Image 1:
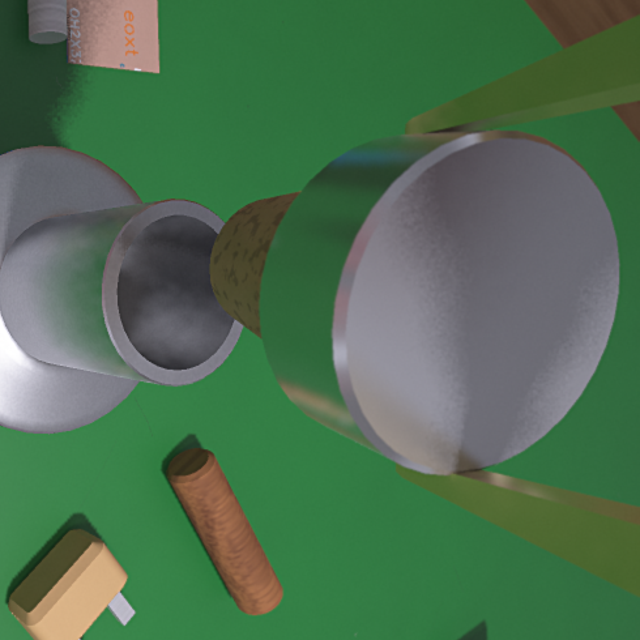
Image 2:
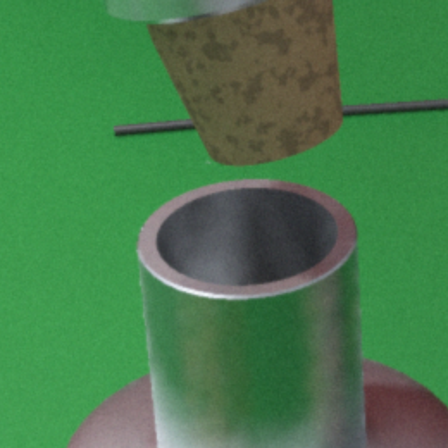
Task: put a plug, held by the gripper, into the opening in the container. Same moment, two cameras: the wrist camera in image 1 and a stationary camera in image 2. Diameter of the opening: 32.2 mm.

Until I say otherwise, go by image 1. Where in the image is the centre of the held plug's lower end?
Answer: (267,263)
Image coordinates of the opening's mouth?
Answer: (180,292)
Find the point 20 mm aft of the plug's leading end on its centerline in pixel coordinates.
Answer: (342,279)
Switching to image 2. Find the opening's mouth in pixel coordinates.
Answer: (247,235)
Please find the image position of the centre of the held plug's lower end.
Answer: (275,135)
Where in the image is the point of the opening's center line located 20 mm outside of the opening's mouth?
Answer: (239,136)
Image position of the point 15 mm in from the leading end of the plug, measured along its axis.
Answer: (252,54)
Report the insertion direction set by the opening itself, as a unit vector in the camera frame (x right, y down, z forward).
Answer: [0.05, 0.80, 0.59]
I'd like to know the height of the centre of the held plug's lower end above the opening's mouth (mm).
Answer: 21
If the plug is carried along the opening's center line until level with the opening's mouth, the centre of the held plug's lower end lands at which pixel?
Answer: (282,237)
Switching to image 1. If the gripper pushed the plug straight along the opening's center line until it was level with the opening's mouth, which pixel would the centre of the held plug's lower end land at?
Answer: (191,265)
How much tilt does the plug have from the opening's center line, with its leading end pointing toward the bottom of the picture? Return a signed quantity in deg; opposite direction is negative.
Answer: -9
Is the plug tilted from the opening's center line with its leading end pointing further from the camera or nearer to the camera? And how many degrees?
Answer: 12° further
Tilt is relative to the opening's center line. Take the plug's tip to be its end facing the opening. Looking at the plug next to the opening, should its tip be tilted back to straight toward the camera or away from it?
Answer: Its tip should be tilted back toward the camera.
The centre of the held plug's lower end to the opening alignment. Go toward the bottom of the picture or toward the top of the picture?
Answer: down
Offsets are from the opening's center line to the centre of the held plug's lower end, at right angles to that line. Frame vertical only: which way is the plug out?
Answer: Toward the top
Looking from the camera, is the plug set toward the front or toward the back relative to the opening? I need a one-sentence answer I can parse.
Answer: It is set toward the back.
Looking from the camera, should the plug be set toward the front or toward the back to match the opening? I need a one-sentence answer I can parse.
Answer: It should be set toward the front.
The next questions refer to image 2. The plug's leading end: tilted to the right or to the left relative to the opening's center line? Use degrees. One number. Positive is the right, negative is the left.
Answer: +12
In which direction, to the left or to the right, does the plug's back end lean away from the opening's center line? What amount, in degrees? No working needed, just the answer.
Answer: 12° left
